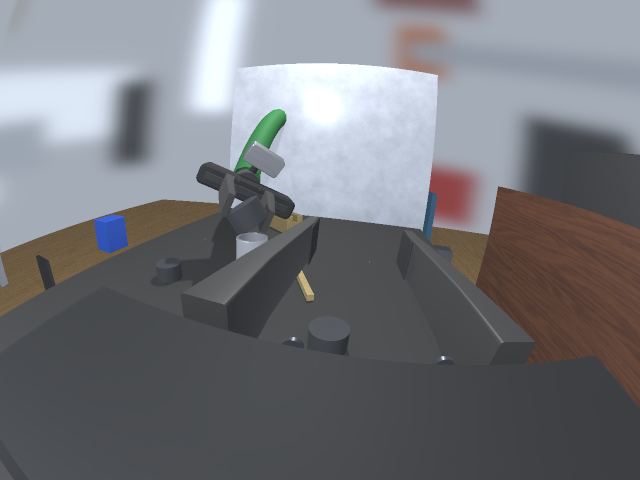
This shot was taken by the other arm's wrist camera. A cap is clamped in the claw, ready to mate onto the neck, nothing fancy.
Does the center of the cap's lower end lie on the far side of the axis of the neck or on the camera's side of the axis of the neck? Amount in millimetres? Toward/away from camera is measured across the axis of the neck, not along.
Hard to tell from this view: probably between 3.0 mm to the far side and 17.0 mm to the far side. I'd look again from closer, or from another side.
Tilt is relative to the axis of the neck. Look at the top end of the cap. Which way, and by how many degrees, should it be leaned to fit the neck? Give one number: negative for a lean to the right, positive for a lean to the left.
-31°
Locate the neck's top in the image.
x=252, y=236
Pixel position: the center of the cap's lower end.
x=252, y=223
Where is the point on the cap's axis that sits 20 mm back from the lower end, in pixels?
x=242, y=206
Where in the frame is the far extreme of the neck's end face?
x=252, y=232
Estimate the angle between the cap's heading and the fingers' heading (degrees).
87°
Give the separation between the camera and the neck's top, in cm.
25.9 cm
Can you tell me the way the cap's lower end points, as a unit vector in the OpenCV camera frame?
[0.44, 0.81, 0.38]
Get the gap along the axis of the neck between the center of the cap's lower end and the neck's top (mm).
12.1 mm
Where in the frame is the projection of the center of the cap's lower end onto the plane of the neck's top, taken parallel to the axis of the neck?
x=252, y=235
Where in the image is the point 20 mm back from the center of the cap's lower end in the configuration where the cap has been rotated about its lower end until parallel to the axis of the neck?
x=252, y=203
